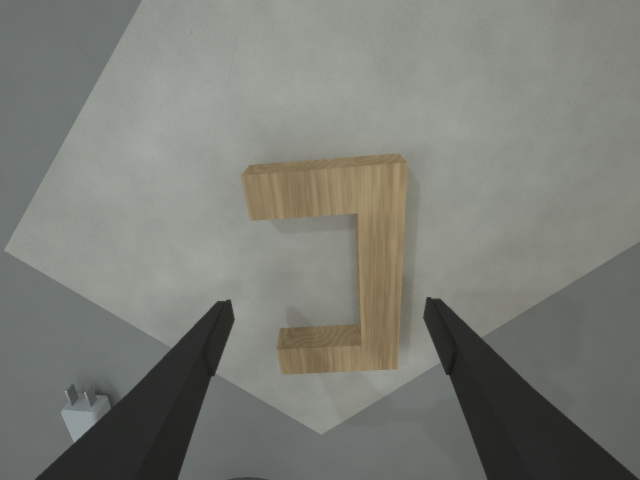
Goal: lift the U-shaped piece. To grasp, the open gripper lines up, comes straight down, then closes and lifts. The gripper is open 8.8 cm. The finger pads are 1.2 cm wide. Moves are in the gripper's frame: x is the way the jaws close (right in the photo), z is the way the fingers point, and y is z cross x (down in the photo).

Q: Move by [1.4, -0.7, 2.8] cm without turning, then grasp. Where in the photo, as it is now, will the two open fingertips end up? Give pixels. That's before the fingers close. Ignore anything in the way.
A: [271, 263] and [438, 261]

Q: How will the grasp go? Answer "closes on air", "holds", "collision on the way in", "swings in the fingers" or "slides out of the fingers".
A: holds

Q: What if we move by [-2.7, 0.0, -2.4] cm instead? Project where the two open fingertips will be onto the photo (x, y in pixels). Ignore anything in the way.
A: [150, 350] and [372, 348]

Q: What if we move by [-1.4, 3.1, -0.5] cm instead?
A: [212, 364] and [390, 363]
